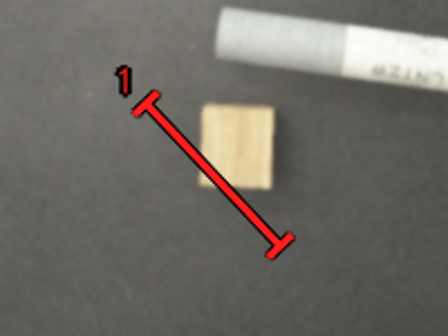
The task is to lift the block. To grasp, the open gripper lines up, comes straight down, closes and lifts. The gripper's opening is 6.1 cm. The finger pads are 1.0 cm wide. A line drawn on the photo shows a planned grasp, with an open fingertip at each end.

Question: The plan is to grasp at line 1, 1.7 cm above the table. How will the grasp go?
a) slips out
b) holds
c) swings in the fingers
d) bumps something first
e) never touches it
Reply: e
